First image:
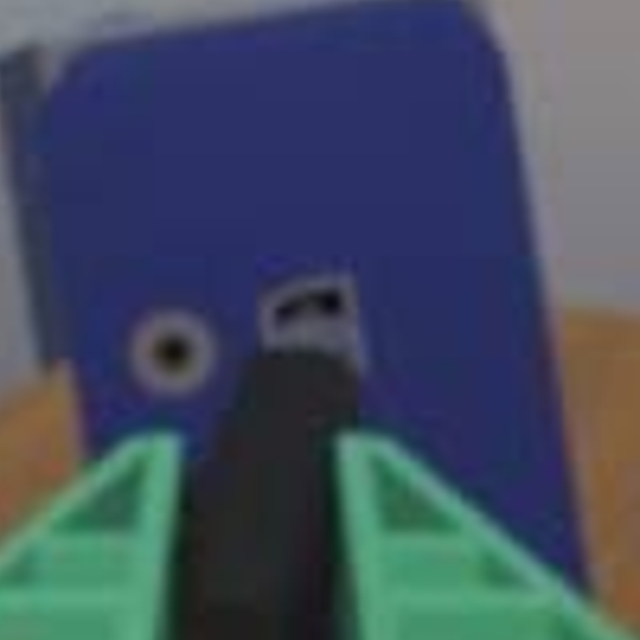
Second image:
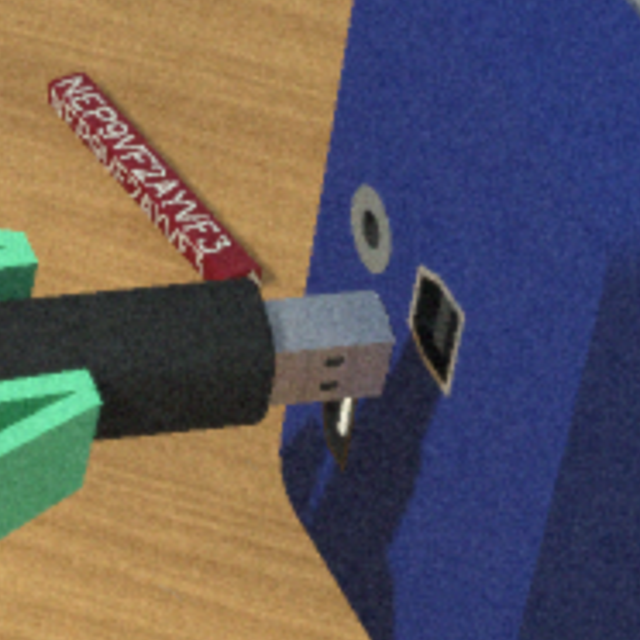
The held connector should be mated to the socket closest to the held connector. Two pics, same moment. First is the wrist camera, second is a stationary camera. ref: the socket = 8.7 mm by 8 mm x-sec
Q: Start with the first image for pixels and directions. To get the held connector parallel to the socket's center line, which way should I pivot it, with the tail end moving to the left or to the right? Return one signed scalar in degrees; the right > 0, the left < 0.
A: 9.2
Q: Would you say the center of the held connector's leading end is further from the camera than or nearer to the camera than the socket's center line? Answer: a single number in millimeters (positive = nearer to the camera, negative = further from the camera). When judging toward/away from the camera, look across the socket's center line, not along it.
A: -0.1
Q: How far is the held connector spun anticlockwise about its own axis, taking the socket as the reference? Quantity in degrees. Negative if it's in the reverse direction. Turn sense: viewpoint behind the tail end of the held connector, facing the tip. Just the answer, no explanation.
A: -9.1
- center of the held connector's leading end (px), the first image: (316, 353)
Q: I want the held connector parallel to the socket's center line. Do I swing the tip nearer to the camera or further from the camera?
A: further
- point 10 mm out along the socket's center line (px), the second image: (339, 343)
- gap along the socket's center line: 5.8 mm
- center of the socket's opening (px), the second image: (435, 324)
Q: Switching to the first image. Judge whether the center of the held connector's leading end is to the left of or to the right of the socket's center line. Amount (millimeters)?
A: right, 0.3 mm
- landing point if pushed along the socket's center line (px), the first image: (314, 332)
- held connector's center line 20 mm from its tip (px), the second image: (175, 358)
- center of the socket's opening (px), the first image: (311, 331)
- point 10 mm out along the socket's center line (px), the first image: (315, 368)
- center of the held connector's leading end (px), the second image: (380, 338)
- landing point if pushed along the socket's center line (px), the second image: (436, 327)
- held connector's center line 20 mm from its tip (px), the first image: (289, 449)
